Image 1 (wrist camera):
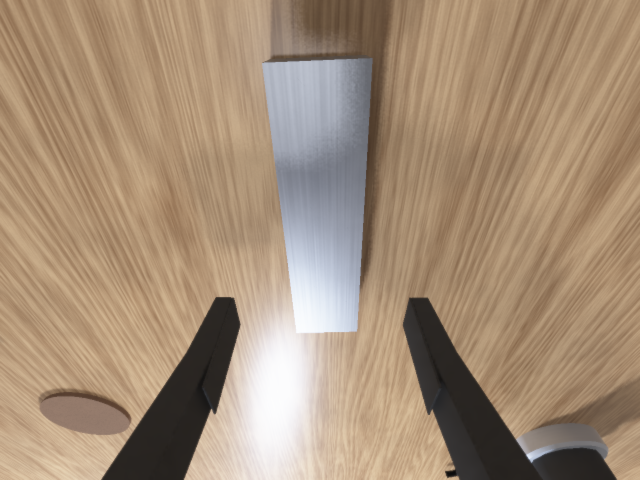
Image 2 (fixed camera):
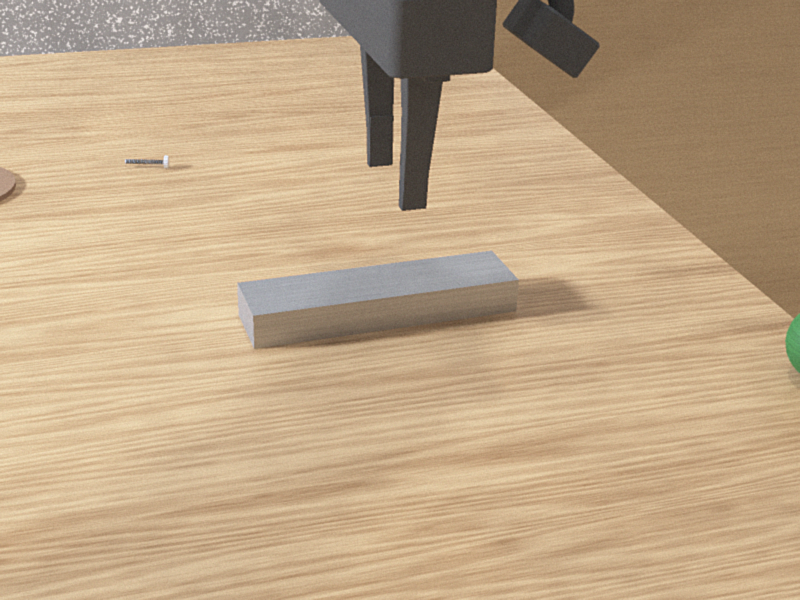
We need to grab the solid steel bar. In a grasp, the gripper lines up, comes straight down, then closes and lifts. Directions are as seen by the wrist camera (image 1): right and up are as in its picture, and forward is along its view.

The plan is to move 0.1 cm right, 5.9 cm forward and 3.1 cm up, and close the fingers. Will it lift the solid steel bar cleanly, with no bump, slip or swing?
Yes.

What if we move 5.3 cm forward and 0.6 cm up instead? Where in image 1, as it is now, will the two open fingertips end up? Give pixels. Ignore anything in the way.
[265, 275] and [376, 275]

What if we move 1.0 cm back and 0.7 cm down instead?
[228, 343] and [415, 343]
